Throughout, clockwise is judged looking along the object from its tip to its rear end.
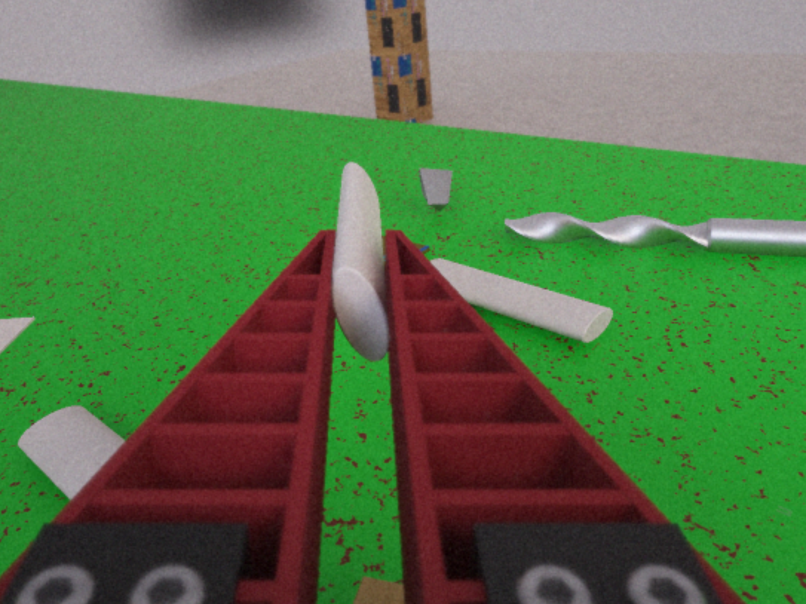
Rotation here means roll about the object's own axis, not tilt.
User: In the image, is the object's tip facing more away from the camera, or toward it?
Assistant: Away
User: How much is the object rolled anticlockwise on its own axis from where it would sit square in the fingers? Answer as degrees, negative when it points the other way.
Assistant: -19
